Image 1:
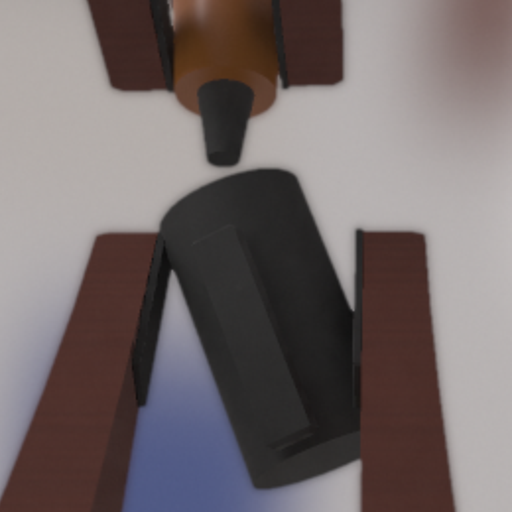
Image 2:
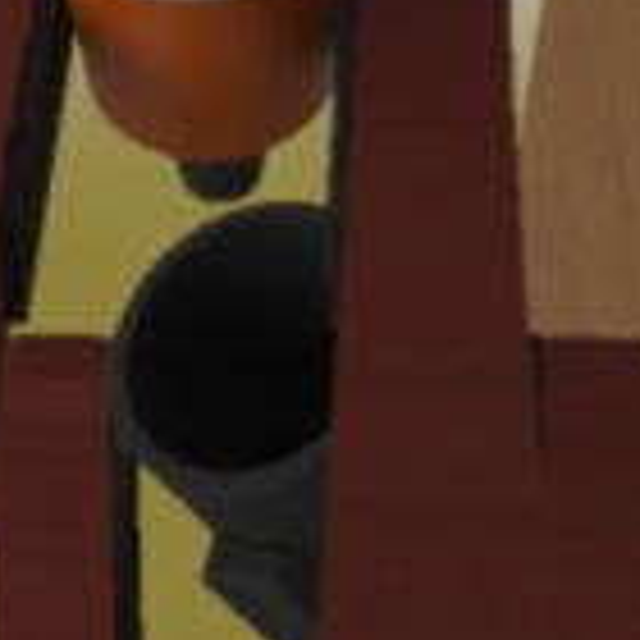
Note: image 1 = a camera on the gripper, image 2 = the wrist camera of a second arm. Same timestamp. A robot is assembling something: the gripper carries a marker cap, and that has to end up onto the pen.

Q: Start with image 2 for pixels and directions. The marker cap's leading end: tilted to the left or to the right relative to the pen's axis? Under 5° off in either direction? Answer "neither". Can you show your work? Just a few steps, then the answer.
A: Leading end at (251, 342)
10 mm back along its center line: (328, 425)
If it were straight, that would be at (259, 452)
The difference has a component of 70.9 px to the right
At about 19.44 px/mm, that's 70.9 / 19.44 = 3.6 mm
Its tail end leans asin(3.6 / 10) = 21° that way, so its leading end points to the left
So: left
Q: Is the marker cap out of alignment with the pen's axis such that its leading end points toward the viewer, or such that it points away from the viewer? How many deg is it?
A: toward, 5°
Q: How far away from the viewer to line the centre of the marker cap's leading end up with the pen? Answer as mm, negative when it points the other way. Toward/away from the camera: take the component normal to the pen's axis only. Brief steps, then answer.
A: Image 2: leading end at (251, 342), pen at (221, 170)
Image 1: leading end at (228, 203), pen at (223, 160)
Let g be the gap along the axis, d the offset away from image 2's camera, and s the offset to the right in image 2
s ≈ 0.8 mm
In image 2 it looks 8.5 mm out along the axis: 0.6 g - 0.8 d = 8.5
In image 1 it looks 4.7 mm out along the axis: 0.87 g + 0.5 d - 0.01 s = 4.7
Solving: g = 8.0 mm, d = -4.6 mm
So: 4.6
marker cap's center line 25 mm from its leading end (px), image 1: (311, 417)
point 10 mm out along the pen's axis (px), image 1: (220, 239)
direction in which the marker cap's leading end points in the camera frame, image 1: [-0.36, -0.88, 0.32]
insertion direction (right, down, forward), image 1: [0.00, -0.89, 0.45]
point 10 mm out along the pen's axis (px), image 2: (231, 289)
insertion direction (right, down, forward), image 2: [-0.01, -0.67, -0.74]
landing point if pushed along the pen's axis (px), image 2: (244, 247)
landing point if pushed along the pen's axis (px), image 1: (230, 139)
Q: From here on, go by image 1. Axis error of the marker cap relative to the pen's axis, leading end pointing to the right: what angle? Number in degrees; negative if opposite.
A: -21
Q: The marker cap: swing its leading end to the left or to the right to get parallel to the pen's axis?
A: right
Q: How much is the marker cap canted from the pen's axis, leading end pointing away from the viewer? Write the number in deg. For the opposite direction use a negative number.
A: -5
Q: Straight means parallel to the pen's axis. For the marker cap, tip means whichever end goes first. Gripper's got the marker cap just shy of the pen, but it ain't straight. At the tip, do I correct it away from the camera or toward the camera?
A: Away
